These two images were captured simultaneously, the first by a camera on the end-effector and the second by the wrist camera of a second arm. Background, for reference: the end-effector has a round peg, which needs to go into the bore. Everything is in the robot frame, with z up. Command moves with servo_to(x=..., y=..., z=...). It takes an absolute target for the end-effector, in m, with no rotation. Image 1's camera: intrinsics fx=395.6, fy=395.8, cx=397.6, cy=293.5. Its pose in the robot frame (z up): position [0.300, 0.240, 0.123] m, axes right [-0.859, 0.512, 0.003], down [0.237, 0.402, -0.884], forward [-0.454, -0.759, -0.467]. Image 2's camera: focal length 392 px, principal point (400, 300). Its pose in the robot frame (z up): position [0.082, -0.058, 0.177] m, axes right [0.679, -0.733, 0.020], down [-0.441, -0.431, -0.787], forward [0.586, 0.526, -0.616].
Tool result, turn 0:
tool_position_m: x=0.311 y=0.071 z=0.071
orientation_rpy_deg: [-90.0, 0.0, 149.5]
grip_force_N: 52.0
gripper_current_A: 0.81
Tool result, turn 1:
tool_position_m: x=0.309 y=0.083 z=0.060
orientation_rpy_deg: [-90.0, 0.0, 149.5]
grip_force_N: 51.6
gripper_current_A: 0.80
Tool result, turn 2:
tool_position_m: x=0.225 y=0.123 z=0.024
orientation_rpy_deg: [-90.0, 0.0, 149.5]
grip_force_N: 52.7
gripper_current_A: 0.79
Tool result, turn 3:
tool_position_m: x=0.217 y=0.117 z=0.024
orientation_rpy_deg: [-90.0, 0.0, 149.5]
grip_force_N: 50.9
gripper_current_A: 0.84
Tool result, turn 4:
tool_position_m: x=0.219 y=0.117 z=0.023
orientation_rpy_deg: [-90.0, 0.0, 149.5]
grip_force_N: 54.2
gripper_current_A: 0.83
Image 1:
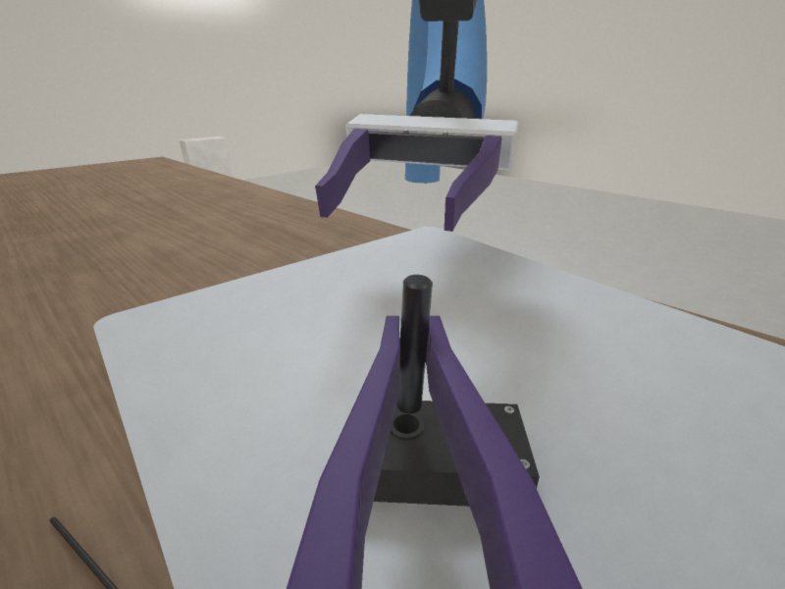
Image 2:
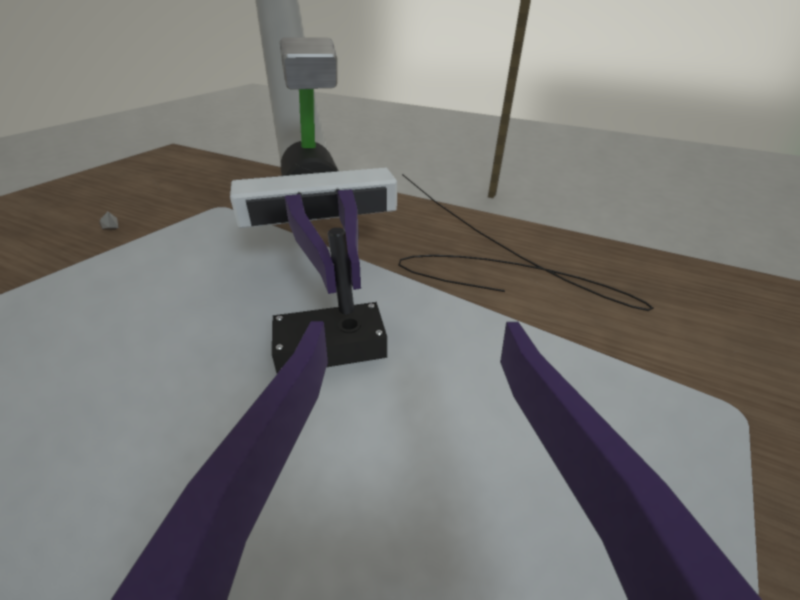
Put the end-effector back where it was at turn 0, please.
servo_to(x=0.311, y=0.071, z=0.071)

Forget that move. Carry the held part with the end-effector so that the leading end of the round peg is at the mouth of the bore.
servo_to(x=0.219, y=0.115, z=0.010)

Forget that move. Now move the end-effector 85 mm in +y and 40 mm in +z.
servo_to(x=0.219, y=0.202, z=0.063)
